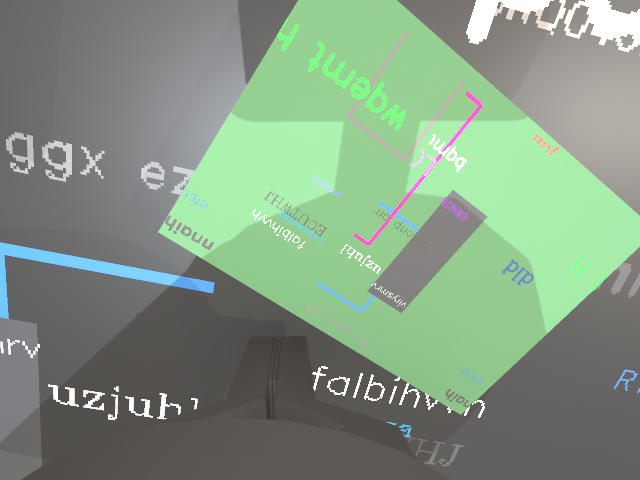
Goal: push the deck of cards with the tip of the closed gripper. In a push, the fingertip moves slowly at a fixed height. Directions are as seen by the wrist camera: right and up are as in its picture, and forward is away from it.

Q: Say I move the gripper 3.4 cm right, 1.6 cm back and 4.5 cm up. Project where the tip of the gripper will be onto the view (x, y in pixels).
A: (403, 213)

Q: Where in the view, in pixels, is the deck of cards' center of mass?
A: (401, 219)

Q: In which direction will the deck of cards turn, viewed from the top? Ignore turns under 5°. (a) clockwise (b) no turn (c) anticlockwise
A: b
